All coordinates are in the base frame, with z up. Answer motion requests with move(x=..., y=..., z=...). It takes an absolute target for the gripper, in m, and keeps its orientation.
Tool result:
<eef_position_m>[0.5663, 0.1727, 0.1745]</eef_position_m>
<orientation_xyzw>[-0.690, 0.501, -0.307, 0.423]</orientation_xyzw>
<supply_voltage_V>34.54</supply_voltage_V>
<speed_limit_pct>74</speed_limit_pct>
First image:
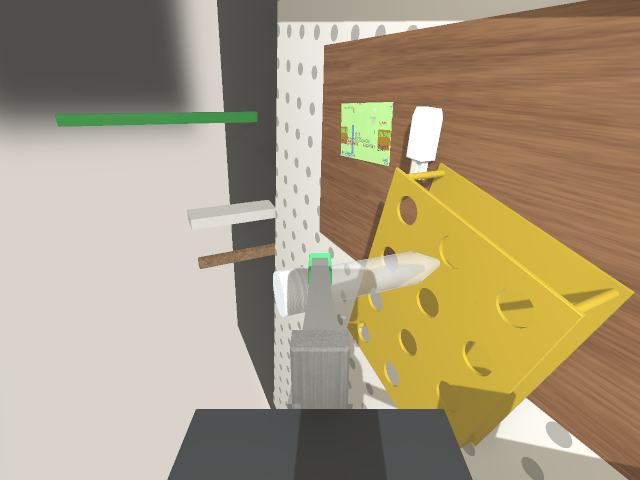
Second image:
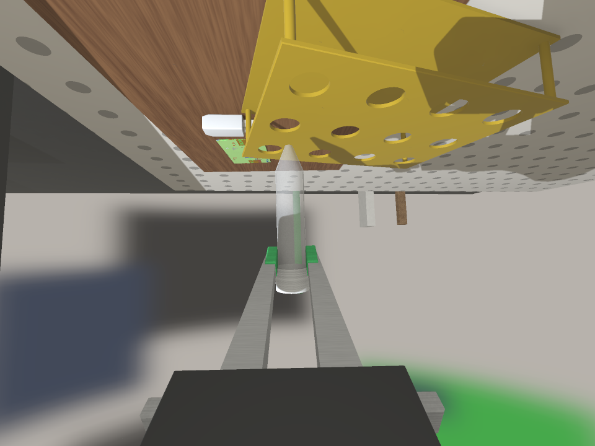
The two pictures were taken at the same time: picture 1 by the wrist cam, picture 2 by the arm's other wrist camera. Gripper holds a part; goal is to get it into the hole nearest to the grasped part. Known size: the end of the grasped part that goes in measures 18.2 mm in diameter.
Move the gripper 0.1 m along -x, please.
move(x=0.4663, y=0.1727, z=0.1745)
